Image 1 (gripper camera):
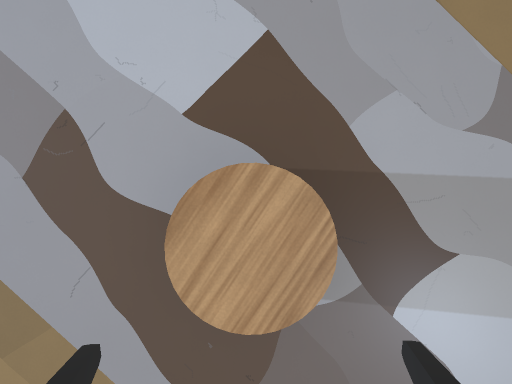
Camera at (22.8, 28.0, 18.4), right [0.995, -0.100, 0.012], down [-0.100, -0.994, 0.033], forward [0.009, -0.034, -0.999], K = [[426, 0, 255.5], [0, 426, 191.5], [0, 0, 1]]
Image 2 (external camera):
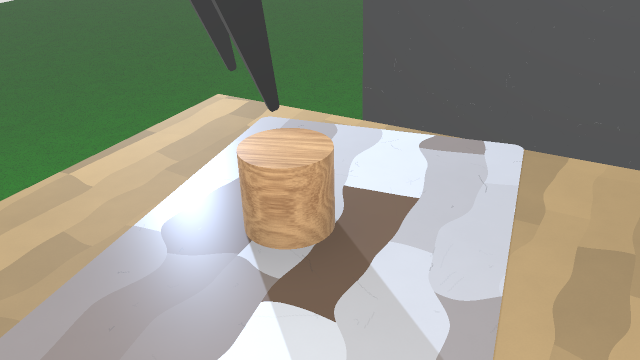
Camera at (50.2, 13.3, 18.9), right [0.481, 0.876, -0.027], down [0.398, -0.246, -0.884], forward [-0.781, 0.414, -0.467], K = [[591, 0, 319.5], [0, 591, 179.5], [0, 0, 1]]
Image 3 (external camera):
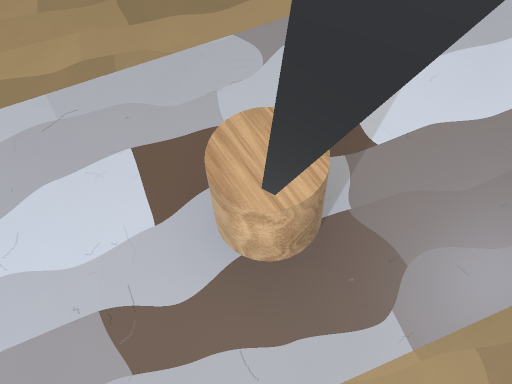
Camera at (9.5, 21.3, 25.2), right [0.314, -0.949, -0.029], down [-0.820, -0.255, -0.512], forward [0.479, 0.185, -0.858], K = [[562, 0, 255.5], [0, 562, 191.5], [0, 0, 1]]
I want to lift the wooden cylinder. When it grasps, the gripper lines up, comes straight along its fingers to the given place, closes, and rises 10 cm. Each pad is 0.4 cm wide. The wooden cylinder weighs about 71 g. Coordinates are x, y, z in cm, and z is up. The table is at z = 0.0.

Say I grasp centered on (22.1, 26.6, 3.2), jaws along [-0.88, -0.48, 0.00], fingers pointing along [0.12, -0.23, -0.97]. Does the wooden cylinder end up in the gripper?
Yes
